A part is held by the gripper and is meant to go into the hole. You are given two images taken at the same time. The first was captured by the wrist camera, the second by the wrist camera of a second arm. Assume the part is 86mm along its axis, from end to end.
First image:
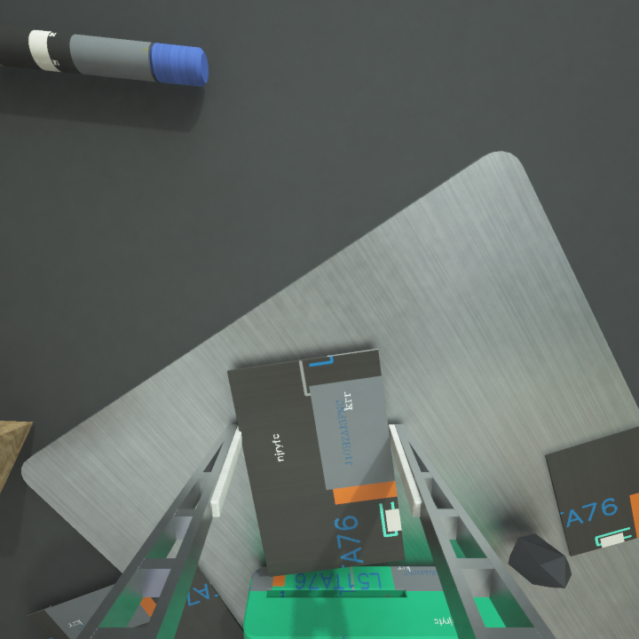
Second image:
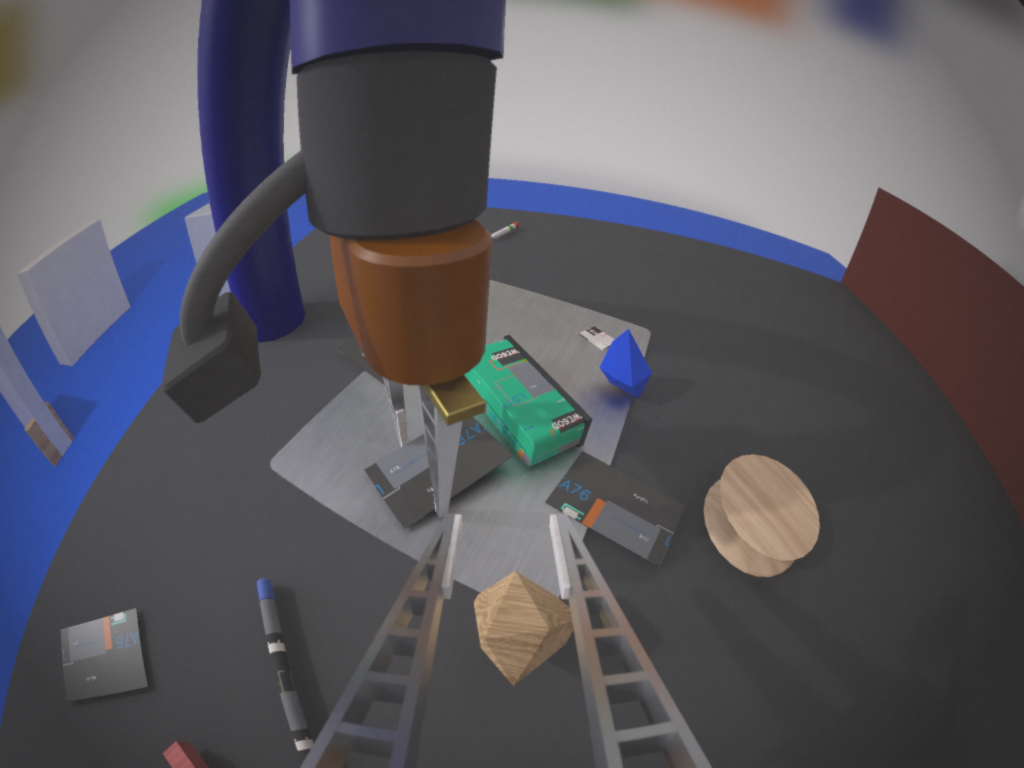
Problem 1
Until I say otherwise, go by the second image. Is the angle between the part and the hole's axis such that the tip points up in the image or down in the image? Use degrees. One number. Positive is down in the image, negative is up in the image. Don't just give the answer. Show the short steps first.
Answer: Tip at [487, 431]
50 mm back along its center line: [428, 469]
If it were straight, that would be at [421, 456]
The difference has a component of 14.2 px down in the image
At about 1.52 px/mm, that's 14.2 / 1.52 = 9.3 mm
Its rear end leans asin(9.3 / 50) = 11° that way, so its tip points up in the image
Final answer: -11
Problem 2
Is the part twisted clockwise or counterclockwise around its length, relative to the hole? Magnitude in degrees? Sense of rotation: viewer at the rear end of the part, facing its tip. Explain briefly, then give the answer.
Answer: Across its tip, its midline runs from [466, 410] to [511, 454]
Matched to the hole, that would run from [466, 410] to [511, 454]
So it's rolled about 0°
Final answer: 0°
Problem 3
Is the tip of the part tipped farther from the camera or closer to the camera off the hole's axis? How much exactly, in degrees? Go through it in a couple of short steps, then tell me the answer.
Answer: If it were straight, the part would be seen about 69° from end-on
It's seen about 69° from end-on
Its rear end leans 69 - 69 = 0°
Final answer: 0°
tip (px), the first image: [336, 568]
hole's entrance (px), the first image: [336, 592]
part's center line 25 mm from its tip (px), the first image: [327, 511]
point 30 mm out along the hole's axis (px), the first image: [337, 533]
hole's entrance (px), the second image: [503, 424]
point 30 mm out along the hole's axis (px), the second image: [466, 439]
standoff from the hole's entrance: 13.2 mm
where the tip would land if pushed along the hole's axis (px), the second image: [503, 424]
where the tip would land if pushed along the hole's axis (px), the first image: [336, 593]
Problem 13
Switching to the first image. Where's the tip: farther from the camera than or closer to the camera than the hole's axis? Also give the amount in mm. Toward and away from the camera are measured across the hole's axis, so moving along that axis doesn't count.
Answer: 0.1 mm closer
